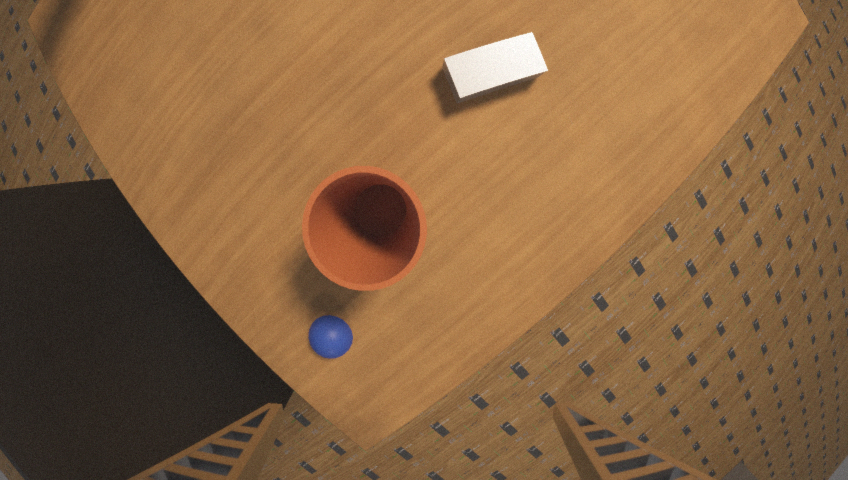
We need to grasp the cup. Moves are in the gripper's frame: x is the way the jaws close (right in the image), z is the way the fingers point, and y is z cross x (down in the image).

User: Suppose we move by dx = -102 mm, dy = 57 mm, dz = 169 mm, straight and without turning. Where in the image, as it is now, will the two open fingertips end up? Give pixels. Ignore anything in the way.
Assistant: [238, 336] and [336, 342]

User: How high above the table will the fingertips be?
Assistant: 40 mm

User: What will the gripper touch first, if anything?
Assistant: Nothing

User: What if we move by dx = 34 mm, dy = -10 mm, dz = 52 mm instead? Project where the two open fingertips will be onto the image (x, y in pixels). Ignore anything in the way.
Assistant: [400, 320] and [590, 315]

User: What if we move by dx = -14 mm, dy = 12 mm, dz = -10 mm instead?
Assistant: [238, 454] and [510, 465]

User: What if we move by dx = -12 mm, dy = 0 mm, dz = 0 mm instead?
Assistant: [249, 407] and [517, 413]
